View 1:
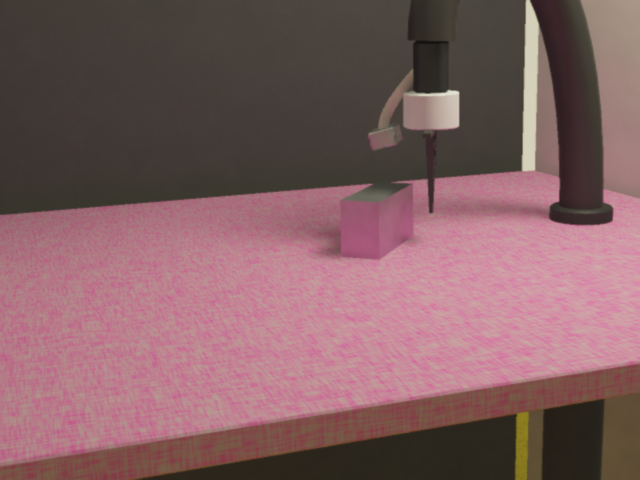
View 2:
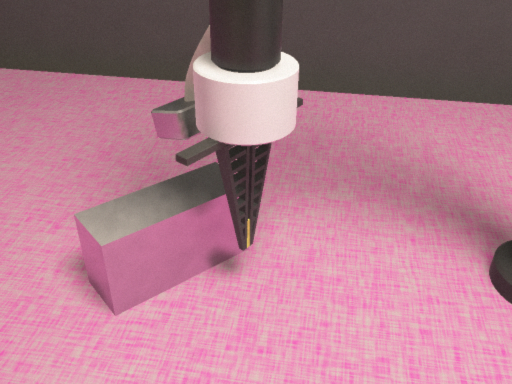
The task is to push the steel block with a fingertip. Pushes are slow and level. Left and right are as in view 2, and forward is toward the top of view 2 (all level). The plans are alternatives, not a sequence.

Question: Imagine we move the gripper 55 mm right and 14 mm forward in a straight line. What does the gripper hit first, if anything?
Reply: Nothing

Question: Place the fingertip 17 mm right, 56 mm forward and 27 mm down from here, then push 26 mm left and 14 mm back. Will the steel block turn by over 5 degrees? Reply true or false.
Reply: false

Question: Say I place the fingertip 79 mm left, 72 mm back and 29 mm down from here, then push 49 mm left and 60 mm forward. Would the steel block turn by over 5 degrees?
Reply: Yes.

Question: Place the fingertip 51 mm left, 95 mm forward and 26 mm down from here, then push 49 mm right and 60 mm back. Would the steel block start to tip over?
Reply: No

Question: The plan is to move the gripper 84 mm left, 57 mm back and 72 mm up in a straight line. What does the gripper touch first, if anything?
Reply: Nothing

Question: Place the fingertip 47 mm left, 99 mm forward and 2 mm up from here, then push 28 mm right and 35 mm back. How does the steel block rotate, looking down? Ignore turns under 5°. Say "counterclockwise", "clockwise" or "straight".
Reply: clockwise

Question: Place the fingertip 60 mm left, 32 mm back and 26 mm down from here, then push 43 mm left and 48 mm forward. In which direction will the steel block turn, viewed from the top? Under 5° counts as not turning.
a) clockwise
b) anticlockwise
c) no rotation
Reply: a
